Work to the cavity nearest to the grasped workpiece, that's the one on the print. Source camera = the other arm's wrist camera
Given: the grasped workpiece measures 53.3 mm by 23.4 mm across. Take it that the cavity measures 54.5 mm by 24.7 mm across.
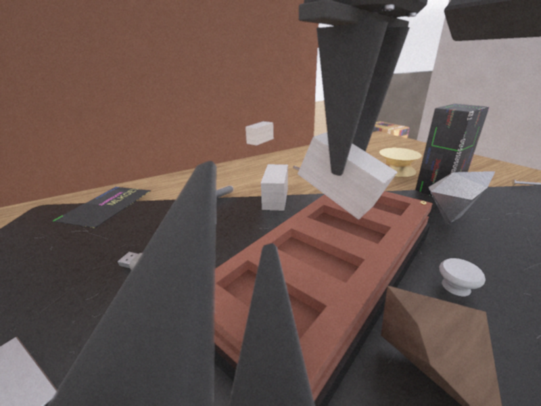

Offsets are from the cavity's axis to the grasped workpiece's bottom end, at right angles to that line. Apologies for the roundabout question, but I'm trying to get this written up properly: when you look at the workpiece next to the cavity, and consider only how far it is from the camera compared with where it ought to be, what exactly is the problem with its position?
It's too far from the camera
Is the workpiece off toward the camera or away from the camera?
away from the camera
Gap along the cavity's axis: 22.1 mm
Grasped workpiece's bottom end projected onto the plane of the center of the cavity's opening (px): (332, 216)
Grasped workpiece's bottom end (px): (334, 190)
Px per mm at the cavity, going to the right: 1.4
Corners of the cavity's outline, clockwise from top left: (306, 217), (323, 204), (391, 227), (377, 244)
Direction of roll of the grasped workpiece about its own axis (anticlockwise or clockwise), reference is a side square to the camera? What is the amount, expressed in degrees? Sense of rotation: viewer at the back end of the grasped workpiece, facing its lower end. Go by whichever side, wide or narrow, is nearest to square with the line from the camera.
15 degrees clockwise
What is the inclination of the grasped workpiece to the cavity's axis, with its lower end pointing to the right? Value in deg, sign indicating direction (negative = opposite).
-20
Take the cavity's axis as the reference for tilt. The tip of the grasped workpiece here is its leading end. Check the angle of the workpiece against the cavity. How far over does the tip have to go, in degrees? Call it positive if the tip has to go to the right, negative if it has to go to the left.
+20°
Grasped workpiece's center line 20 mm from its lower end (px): (347, 167)
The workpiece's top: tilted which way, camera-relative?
Toward the camera.
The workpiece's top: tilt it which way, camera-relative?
Away from the camera.
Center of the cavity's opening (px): (347, 221)
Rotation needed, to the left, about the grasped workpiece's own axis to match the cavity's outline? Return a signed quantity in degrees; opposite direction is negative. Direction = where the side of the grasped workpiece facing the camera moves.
0
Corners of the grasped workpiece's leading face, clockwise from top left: (297, 174), (314, 165), (372, 206), (358, 219)
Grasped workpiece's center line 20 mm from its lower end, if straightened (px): (337, 163)
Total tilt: 22 degrees
